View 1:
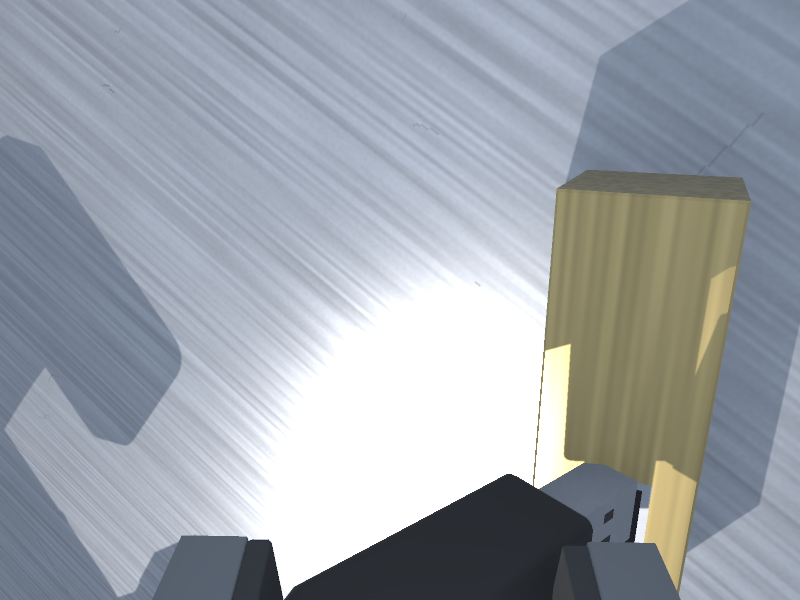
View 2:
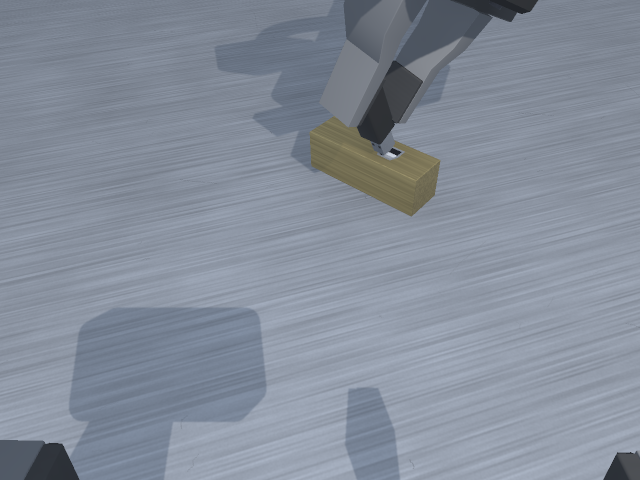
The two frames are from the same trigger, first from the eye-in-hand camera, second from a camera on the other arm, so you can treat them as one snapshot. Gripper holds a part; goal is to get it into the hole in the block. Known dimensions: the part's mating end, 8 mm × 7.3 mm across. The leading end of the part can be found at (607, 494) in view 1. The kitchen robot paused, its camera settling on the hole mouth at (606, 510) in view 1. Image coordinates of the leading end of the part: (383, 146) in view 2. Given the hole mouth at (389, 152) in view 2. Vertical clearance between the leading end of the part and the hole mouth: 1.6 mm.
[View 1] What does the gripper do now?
Swing the part's tail end 25.4 deg right, pivoting on its tip. Move the part 3.4 mm to the far side. Then guide it straight in.

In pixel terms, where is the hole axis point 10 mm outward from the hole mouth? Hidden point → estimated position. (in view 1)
(593, 561)

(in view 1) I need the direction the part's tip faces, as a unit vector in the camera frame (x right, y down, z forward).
[0.77, -0.19, 0.60]

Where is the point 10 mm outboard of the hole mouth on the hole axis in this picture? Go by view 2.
(391, 133)

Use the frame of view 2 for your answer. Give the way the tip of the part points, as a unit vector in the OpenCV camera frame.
[0.31, 0.40, 0.86]

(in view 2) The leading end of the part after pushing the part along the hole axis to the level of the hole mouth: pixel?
(383, 149)

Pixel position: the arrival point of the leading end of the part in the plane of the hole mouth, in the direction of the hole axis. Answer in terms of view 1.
(609, 487)
